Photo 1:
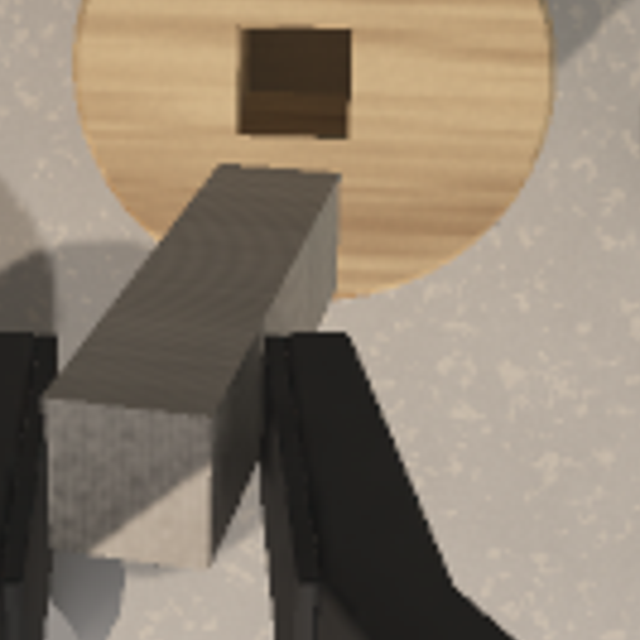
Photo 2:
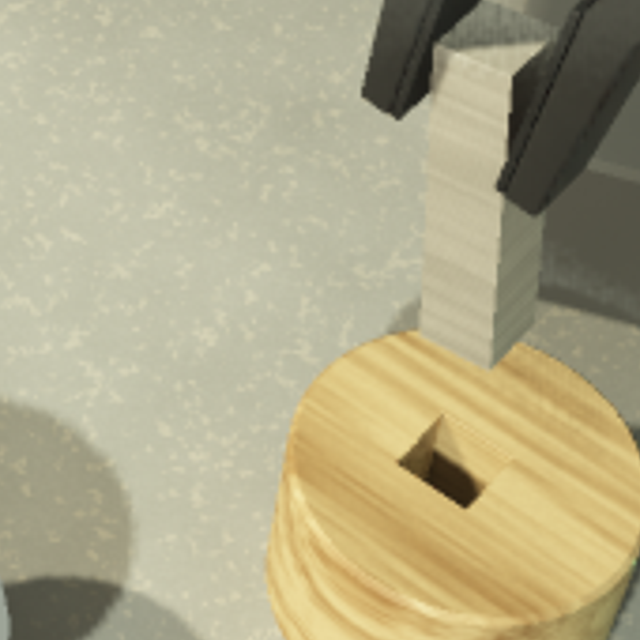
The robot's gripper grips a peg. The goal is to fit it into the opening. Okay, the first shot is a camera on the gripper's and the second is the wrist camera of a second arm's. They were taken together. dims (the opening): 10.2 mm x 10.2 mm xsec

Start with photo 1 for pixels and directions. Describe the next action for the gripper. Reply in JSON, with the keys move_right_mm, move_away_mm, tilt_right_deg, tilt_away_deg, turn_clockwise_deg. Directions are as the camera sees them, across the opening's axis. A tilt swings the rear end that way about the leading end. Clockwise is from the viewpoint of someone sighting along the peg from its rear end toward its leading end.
{"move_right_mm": -0.4, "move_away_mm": -3.7, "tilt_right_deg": 8, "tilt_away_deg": -1, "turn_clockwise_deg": 0}
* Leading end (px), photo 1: [278, 226]
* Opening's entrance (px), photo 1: [294, 82]
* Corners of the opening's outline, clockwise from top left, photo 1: [239, 25], [352, 29], [348, 138], [237, 134]
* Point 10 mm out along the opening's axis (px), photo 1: [290, 112]
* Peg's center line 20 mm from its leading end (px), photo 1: [219, 327]
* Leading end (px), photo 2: [476, 330]
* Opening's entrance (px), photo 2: [454, 460]
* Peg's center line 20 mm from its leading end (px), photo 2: [486, 198]
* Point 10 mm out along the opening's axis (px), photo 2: [468, 410]
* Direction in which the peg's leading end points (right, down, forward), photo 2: [0.07, 0.78, 0.63]
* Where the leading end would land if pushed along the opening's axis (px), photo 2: [437, 478]
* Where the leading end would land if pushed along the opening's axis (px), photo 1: [293, 121]
